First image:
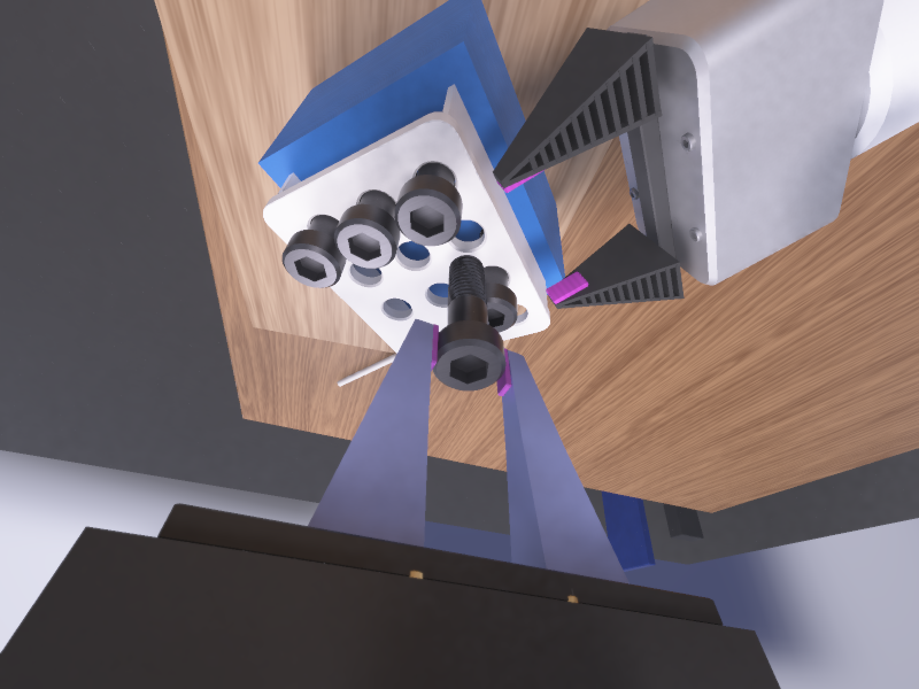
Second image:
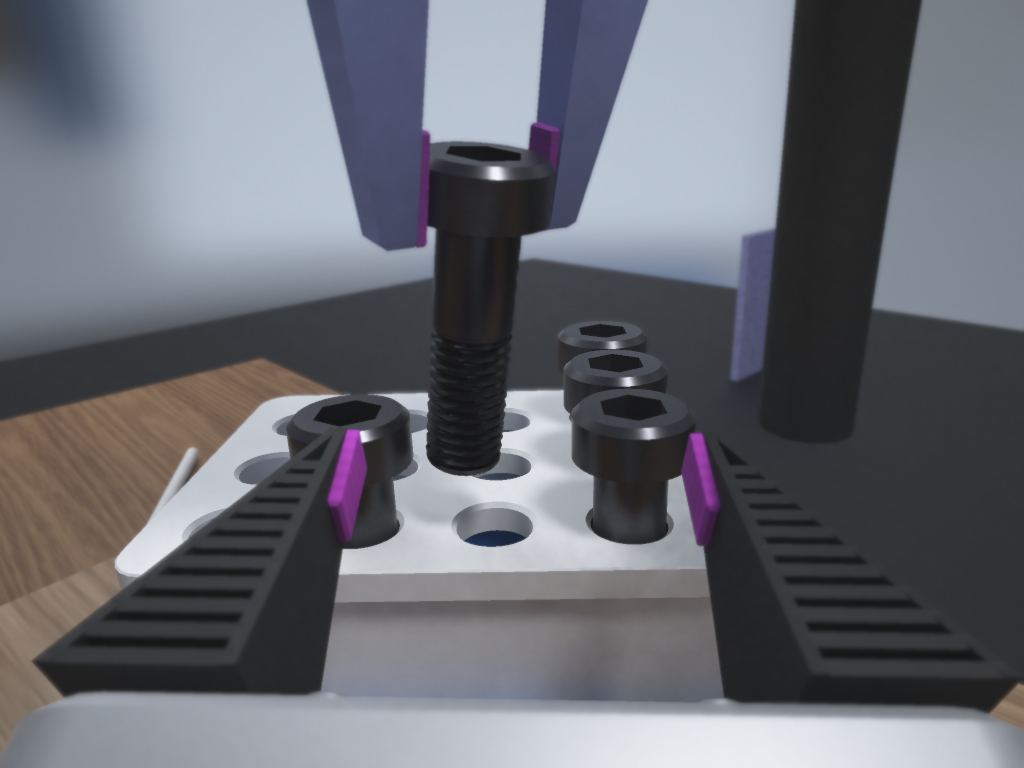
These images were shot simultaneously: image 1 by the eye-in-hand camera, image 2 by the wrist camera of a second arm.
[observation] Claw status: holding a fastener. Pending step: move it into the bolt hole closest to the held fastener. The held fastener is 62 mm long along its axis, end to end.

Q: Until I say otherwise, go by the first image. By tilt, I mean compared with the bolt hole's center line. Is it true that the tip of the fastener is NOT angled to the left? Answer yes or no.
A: no

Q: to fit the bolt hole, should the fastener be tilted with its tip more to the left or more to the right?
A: right

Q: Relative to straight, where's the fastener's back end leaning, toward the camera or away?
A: It's leaning toward the camera.

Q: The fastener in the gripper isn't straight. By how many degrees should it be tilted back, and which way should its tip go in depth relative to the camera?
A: 10.1°, tip toward the camera

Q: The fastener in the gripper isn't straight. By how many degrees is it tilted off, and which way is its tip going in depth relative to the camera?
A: 10.1°, tip away from the camera

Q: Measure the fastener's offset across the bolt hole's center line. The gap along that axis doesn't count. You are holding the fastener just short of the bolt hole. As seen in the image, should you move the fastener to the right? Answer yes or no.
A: No

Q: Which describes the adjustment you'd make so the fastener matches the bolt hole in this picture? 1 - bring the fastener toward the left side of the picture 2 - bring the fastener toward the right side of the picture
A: 1

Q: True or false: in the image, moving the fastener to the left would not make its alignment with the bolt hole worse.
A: True

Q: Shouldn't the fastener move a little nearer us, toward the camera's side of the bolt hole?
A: Yes

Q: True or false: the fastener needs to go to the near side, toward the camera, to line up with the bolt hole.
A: True
